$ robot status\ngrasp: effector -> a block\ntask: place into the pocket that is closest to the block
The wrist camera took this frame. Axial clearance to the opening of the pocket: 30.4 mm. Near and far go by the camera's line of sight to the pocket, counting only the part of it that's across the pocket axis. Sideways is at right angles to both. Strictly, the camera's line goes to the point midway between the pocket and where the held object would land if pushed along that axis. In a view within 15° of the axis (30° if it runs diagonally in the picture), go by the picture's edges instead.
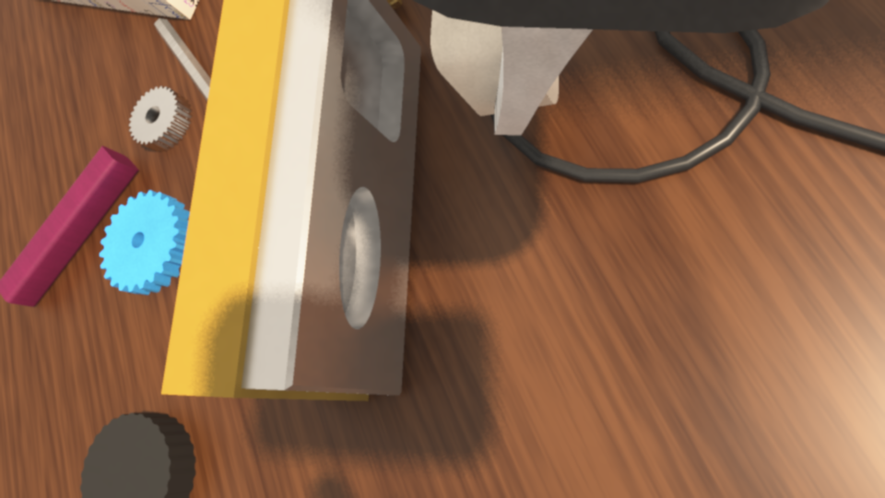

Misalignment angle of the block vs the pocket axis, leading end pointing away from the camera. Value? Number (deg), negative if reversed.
5
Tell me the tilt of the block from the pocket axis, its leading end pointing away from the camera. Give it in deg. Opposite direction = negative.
5
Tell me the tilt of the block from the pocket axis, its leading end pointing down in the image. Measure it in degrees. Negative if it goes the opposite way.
2
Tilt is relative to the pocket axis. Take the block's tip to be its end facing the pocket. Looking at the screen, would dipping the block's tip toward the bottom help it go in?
No
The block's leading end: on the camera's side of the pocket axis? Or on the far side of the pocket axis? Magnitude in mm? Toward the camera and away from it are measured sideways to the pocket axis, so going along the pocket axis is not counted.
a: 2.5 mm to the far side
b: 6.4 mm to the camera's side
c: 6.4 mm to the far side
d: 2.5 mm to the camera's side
b
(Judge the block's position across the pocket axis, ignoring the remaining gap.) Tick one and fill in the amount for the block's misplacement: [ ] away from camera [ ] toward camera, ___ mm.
Toward camera, 6.4 mm
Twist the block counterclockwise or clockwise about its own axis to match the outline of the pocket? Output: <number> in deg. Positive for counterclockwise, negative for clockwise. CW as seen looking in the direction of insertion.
-1
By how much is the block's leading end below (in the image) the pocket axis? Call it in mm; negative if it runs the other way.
-4.3
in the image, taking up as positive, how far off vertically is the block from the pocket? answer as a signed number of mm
+4.3 mm
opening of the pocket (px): (376, 68)
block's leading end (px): (463, 34)
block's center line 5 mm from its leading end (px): (481, 30)
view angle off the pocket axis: 64 deg
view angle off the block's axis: 68 deg
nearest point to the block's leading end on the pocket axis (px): (473, 50)
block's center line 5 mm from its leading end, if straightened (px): (481, 31)
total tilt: 5 deg
